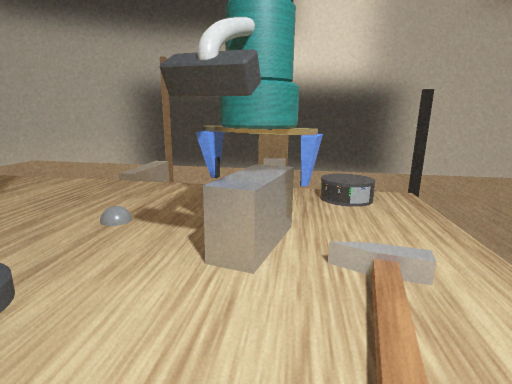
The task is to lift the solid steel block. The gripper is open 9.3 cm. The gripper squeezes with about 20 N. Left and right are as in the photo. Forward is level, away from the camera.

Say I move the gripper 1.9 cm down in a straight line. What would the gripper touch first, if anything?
Nothing
